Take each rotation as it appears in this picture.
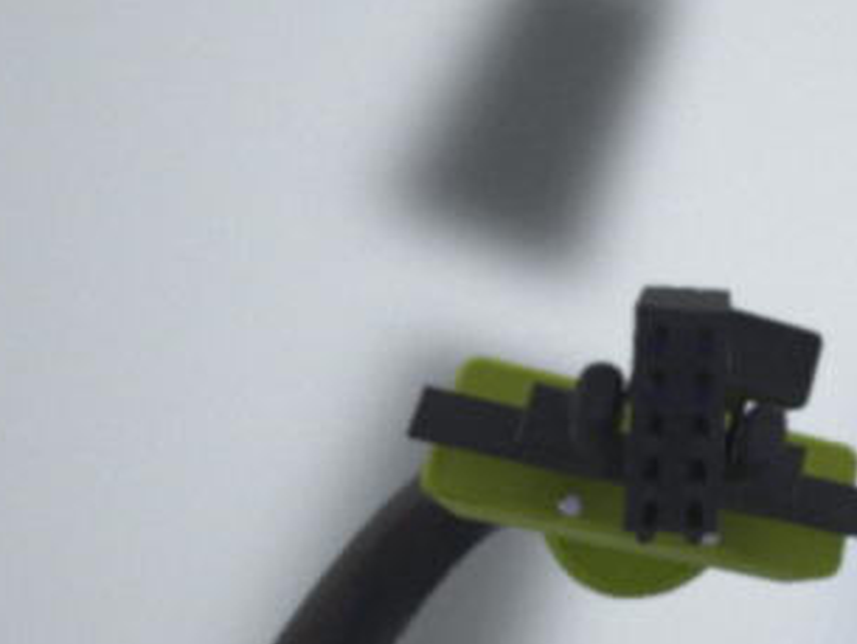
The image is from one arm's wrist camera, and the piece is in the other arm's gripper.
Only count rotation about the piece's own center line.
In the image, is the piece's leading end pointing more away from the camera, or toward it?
Toward
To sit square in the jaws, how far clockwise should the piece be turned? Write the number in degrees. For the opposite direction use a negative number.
+12
